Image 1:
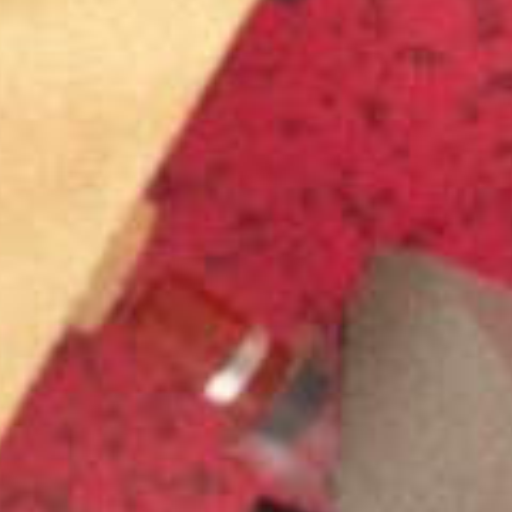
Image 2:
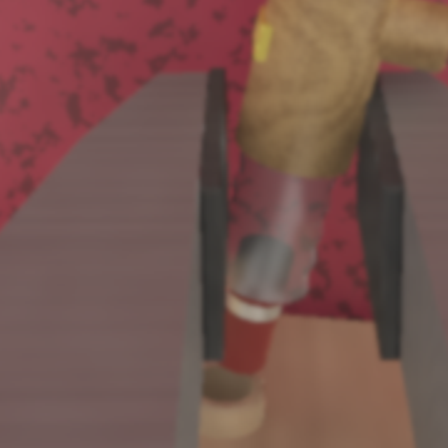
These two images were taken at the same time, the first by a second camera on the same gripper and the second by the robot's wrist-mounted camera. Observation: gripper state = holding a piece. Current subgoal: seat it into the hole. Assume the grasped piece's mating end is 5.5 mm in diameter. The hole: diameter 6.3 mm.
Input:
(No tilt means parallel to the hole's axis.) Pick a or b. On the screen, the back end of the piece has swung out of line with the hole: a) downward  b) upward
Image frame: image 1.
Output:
a
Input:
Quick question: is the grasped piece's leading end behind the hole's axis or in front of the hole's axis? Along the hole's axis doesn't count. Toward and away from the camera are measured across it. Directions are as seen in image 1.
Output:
Behind
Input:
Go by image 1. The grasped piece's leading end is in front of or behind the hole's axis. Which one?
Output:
Behind
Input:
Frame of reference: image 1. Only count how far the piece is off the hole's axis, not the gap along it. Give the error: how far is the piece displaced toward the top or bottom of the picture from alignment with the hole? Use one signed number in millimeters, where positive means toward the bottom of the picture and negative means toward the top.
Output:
+0.8 mm
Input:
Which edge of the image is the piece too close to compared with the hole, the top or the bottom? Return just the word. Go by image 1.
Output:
bottom
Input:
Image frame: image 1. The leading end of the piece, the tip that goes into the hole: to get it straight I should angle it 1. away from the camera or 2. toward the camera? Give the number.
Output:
1
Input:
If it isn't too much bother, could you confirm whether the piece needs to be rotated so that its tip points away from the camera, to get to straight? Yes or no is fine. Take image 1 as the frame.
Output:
Yes
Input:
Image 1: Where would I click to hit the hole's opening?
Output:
(125, 272)
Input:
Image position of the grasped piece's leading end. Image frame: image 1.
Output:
(146, 298)
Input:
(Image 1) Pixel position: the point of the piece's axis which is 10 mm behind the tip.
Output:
(274, 390)
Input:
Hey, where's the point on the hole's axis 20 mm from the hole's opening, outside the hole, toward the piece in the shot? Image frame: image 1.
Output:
(406, 425)
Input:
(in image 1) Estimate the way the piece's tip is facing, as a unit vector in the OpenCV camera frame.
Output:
[-0.79, -0.59, -0.16]
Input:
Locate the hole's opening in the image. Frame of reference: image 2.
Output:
(222, 383)
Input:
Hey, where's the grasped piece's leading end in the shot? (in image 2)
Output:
(238, 358)
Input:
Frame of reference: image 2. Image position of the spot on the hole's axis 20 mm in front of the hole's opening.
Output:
(241, 200)
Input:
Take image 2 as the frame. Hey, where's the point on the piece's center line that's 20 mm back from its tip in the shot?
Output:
(285, 179)
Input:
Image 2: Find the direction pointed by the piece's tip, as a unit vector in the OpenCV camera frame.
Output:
[-0.22, 0.94, 0.27]
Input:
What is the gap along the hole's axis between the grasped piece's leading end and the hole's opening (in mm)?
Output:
2.1
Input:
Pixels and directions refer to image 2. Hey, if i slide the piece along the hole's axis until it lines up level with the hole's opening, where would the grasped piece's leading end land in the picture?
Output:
(236, 376)
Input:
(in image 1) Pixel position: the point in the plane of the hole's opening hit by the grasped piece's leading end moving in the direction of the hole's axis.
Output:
(117, 283)
